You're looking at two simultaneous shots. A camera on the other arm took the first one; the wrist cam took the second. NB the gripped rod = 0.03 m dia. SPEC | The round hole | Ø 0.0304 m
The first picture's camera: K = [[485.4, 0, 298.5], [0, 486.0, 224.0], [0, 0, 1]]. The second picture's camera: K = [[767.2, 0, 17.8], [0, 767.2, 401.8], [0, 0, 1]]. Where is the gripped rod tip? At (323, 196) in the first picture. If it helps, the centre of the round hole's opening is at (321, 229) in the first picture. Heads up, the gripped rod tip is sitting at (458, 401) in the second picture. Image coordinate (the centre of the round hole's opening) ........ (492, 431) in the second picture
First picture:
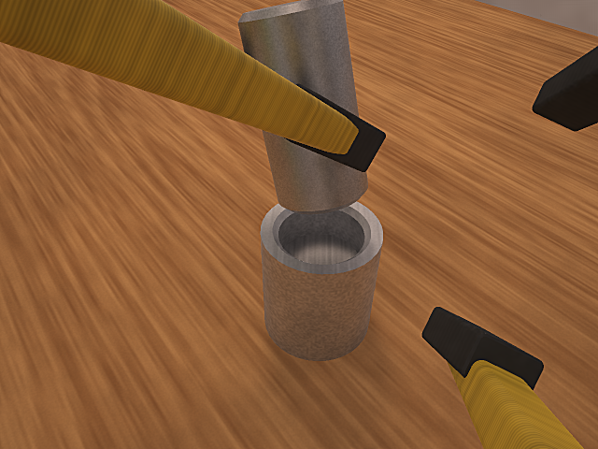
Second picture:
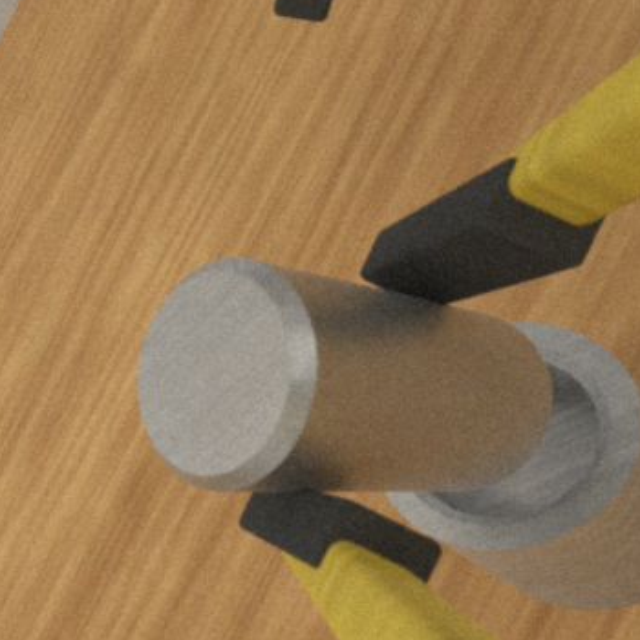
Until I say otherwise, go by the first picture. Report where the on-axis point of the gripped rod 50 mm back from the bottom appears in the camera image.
(294, 37)

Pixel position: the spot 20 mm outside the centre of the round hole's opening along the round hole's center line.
(324, 182)

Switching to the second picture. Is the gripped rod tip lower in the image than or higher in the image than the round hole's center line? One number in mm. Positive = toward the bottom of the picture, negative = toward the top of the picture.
0.0

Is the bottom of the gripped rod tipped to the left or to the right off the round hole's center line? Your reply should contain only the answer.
Right

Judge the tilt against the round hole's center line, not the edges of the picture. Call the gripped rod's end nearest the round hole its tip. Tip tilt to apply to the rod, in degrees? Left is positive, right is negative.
+12°

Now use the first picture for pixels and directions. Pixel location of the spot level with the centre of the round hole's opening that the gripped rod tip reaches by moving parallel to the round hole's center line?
(321, 229)

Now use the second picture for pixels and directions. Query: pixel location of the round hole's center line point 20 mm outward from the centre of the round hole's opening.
(443, 389)

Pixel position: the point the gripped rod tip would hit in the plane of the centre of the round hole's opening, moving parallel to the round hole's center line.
(492, 431)

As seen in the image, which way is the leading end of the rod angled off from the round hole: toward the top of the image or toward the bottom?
top

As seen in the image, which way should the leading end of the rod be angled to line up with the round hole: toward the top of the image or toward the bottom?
bottom

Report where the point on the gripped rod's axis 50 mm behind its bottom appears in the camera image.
(253, 378)

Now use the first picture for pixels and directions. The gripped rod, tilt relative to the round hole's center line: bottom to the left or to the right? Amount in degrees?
Right, 13°

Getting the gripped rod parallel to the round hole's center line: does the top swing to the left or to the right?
Right
